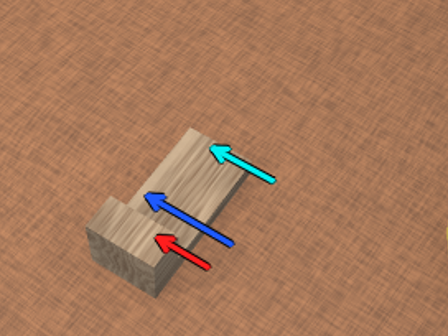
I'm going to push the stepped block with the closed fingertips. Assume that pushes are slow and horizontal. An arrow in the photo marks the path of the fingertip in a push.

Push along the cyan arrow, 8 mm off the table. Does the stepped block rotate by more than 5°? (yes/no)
yes
